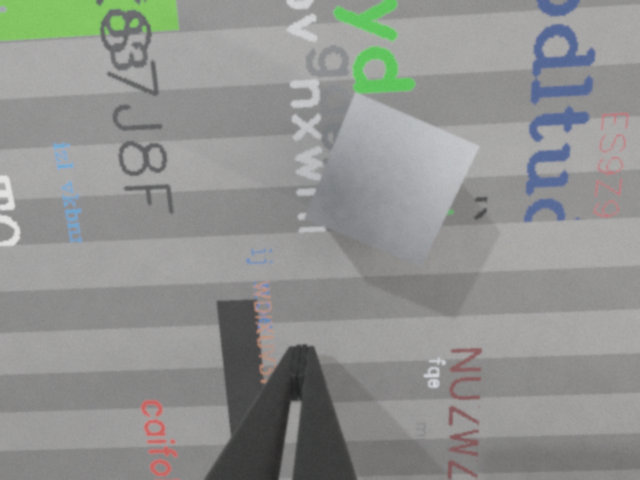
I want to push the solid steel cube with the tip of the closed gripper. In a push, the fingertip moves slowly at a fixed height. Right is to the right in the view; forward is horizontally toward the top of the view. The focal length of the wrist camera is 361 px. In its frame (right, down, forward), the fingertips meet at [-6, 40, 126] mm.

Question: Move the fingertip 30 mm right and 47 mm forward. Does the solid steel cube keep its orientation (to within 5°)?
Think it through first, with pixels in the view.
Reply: The push goes from [302, 355] to [394, 223].
In the view, it goes mostly up.
The center of mass is at [380, 181].
The push's line passes right of the center of mass.
Pushing up, right of the center of mass, turns it counterclockwise.
Answer: No
